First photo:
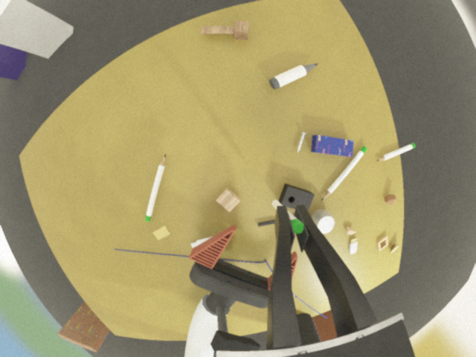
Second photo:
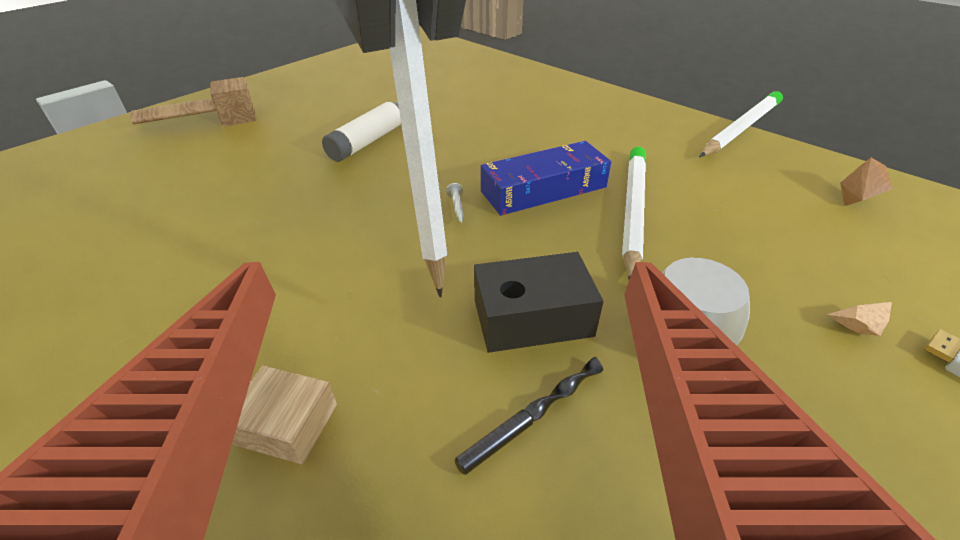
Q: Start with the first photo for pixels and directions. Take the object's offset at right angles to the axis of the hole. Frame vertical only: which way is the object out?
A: Toward the top

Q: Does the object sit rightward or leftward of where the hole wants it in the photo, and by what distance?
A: Leftward, 31 mm

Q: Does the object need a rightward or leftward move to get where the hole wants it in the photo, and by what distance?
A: Rightward, 31 mm

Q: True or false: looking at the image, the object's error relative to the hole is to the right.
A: False

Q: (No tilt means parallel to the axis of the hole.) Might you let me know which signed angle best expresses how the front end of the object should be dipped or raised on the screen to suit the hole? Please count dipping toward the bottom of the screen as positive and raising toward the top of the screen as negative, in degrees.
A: -7°

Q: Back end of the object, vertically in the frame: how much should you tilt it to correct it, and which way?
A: 7°, down

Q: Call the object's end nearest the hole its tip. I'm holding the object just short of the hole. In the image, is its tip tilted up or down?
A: Down
